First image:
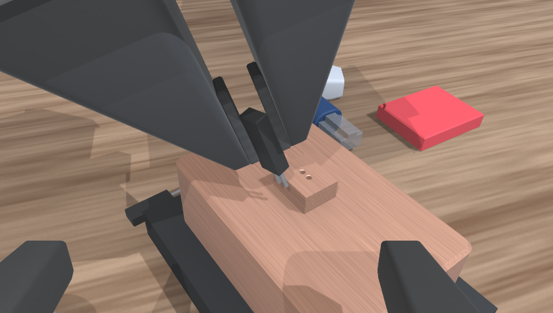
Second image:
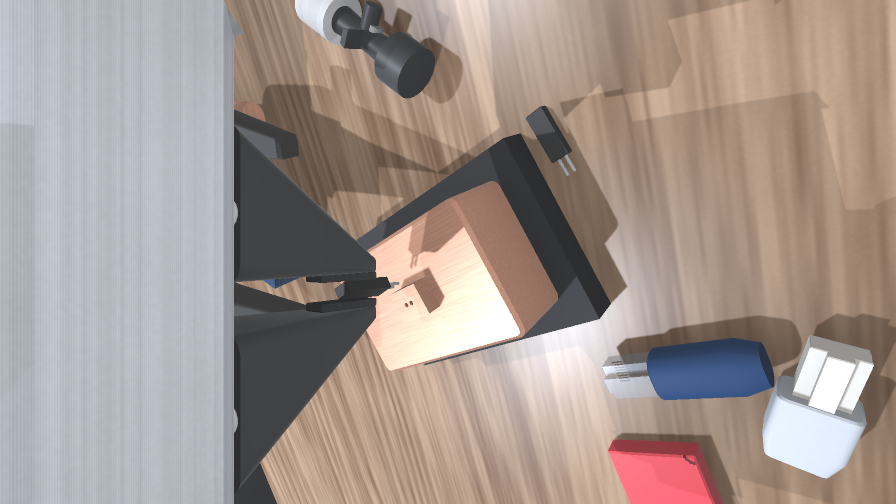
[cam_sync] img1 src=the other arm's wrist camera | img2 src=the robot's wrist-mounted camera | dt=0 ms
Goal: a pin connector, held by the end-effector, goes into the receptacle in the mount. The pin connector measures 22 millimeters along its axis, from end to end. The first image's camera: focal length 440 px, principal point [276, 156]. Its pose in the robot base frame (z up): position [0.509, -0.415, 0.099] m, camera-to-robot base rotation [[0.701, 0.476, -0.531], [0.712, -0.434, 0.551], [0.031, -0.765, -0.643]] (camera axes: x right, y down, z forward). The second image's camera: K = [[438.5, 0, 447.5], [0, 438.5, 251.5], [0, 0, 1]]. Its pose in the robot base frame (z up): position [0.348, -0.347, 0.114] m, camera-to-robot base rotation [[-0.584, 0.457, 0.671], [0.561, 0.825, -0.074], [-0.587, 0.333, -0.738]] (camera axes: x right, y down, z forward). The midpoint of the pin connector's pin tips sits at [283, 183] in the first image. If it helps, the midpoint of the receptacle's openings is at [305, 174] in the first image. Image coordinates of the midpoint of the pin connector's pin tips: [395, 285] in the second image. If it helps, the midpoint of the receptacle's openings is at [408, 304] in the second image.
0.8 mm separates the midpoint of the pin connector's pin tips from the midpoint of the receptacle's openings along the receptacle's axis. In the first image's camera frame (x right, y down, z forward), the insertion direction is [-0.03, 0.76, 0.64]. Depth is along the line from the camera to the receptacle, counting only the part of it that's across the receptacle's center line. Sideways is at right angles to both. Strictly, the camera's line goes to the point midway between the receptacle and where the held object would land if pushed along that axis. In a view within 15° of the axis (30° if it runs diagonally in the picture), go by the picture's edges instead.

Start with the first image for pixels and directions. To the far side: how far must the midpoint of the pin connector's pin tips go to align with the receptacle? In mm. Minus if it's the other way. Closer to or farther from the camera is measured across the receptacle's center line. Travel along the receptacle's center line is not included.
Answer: 4.9
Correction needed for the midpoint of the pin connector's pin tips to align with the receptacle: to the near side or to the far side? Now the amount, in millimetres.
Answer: far side, 4.9 mm
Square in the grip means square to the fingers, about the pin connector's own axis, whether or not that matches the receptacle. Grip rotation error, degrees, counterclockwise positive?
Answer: +29°
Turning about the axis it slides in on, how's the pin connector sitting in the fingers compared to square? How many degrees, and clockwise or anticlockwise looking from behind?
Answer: 29 degrees anticlockwise
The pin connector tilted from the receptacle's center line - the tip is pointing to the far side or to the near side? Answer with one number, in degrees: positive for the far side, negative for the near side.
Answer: 3
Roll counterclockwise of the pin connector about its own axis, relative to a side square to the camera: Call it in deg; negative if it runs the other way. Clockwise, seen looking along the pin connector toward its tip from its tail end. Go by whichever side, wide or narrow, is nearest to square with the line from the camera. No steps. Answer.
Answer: 28
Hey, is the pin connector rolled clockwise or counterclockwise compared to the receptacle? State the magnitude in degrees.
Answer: counterclockwise, 8 degrees
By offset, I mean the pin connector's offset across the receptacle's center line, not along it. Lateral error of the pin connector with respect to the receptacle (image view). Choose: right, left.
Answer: Left
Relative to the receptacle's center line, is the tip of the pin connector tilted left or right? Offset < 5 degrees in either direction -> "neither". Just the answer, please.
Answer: right
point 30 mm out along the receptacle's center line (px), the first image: [316, 69]
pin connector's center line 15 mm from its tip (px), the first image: [263, 138]
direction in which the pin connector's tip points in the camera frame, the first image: [0.31, 0.71, 0.63]
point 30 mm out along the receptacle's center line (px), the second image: [335, 351]
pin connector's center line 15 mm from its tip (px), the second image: [360, 288]
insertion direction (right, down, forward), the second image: [0.59, -0.33, 0.74]
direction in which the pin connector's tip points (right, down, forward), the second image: [0.57, 0.00, 0.82]
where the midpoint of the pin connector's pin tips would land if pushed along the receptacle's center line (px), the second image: [397, 284]
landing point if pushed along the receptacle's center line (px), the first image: [283, 186]
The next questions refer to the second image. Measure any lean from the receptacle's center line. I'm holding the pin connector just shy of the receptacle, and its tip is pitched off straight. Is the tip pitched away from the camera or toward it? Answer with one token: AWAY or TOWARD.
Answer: AWAY
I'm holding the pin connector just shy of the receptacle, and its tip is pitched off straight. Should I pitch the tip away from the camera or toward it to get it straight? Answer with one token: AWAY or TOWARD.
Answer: TOWARD
